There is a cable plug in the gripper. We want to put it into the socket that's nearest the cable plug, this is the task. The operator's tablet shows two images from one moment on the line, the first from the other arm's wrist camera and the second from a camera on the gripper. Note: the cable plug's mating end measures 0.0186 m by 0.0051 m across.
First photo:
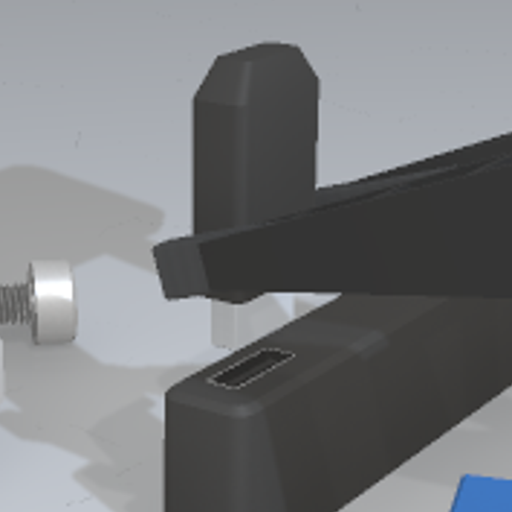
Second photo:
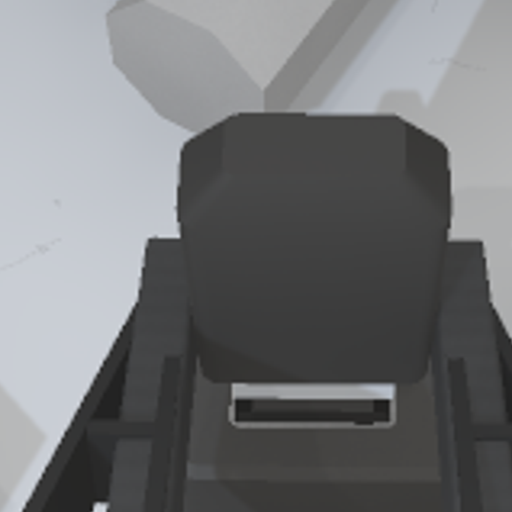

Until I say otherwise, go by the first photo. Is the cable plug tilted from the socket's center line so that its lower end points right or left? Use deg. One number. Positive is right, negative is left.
0.1
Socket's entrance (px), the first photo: (251, 367)
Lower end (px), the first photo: (252, 332)
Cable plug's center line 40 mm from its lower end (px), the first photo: (257, 101)
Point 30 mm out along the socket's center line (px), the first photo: (255, 199)
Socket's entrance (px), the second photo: (312, 402)
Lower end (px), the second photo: (314, 379)
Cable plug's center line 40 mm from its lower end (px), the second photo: (314, 194)
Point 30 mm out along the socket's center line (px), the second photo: (313, 281)
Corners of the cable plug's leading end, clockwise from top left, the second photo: (236, 359), (392, 360), (393, 399), (234, 398)
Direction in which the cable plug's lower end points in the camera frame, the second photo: [0.01, 0.63, 0.78]
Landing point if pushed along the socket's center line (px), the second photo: (314, 402)
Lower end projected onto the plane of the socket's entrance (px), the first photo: (252, 367)
